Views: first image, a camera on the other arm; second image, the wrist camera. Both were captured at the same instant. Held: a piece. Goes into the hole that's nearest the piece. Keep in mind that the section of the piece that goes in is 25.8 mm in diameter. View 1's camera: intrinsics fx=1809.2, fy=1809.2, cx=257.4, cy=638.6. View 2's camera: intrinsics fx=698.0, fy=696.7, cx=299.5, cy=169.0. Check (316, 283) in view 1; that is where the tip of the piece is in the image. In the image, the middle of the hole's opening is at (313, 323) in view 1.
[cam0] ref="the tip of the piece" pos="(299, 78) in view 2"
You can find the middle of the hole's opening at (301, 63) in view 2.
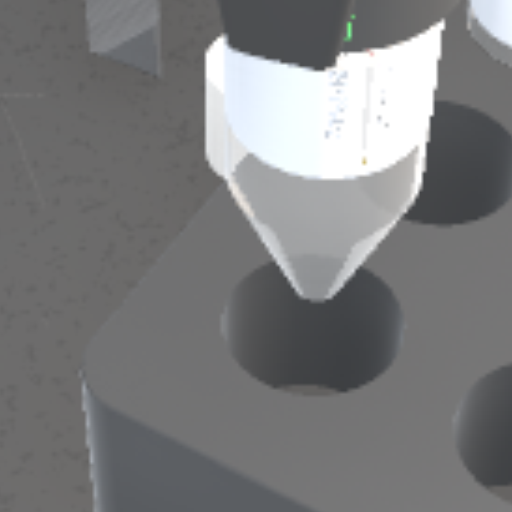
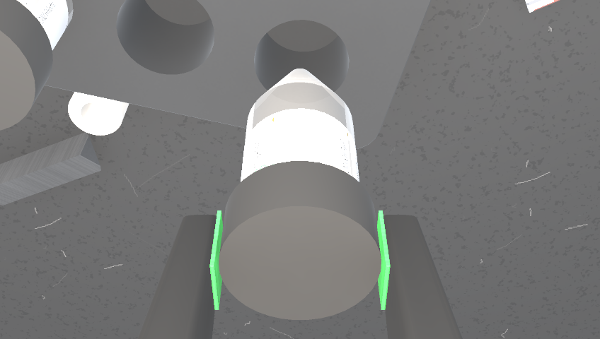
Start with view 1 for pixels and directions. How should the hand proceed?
It's lined up and straight, so push it straight in.
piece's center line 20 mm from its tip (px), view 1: (322, 183)
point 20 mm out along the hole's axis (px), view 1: (319, 226)
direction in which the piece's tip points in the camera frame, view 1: [-0.01, 0.49, 0.87]
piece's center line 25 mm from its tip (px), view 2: (299, 132)
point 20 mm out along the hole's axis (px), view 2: (300, 102)
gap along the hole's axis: 8.3 mm
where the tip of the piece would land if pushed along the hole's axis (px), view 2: (300, 63)
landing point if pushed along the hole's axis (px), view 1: (314, 322)
